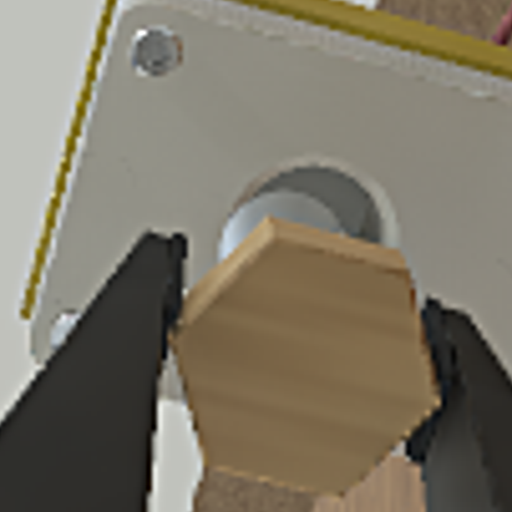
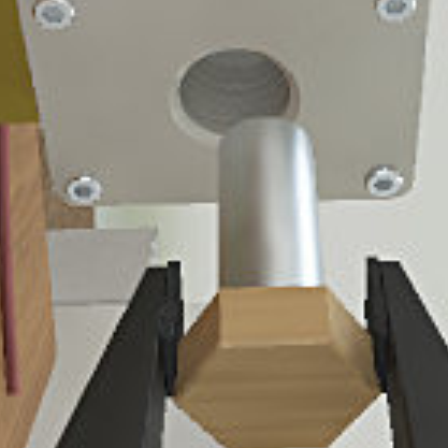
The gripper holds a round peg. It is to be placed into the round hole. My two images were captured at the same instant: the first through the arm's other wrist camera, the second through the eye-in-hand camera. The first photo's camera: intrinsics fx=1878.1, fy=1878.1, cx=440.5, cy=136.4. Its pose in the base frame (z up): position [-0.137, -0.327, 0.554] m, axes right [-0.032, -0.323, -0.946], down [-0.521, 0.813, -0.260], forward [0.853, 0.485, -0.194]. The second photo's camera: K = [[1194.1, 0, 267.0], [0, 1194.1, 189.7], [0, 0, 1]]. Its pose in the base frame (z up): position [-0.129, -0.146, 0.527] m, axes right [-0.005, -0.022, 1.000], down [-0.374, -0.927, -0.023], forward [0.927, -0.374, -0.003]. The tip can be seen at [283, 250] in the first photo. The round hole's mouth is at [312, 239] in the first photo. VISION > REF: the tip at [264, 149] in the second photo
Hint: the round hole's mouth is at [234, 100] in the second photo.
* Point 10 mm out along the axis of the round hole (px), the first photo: [319, 260]
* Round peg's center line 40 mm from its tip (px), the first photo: [303, 352]
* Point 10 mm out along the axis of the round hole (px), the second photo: [234, 142]
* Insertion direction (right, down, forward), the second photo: [-0.01, -0.69, 0.73]
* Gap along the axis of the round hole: 11.3 mm
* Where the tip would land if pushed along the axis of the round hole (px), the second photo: [264, 101]
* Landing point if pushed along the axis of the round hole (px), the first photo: [276, 227]
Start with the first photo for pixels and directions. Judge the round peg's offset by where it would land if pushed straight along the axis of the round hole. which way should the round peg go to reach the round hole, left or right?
right
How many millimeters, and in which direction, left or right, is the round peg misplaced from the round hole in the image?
4.3 mm, left
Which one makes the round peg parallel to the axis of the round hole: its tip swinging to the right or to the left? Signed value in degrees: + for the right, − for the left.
-1.1
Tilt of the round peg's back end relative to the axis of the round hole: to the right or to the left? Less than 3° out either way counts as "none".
none
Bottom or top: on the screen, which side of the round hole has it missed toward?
top
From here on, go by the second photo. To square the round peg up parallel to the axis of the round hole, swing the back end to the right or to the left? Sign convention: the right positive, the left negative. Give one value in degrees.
-1.2
